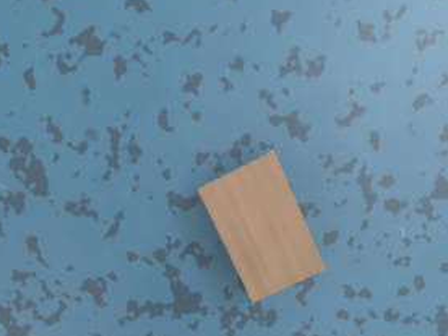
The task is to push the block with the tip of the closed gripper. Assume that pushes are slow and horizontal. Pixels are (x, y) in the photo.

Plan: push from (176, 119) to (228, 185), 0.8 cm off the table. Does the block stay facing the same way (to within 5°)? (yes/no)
yes
